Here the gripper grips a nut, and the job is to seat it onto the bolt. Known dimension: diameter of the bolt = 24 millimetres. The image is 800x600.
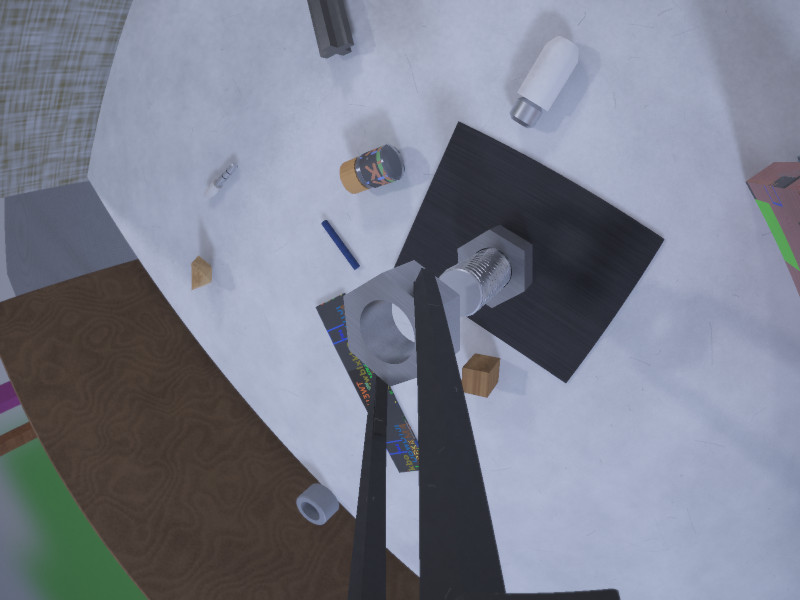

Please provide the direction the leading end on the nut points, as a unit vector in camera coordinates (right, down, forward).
[0.57, -0.29, 0.77]
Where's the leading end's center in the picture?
(417, 314)
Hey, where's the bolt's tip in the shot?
(457, 293)
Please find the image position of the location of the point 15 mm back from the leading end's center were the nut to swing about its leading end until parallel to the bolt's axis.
(398, 327)
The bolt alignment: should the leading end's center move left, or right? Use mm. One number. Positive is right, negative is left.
+4
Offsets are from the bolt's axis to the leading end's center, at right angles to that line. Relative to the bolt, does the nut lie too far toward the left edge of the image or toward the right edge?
It lies too far toward the left edge.
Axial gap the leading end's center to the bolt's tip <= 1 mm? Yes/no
no
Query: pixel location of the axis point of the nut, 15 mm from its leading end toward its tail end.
(394, 327)
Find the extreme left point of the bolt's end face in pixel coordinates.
(436, 289)
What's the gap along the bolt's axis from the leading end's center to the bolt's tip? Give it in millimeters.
33 mm
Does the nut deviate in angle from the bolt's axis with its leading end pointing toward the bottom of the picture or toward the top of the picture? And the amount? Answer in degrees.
1 deg up
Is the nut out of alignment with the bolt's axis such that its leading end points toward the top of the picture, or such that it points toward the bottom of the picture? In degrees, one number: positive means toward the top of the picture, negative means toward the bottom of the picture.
+1
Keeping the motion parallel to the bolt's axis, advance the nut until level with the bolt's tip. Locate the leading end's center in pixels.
(449, 292)
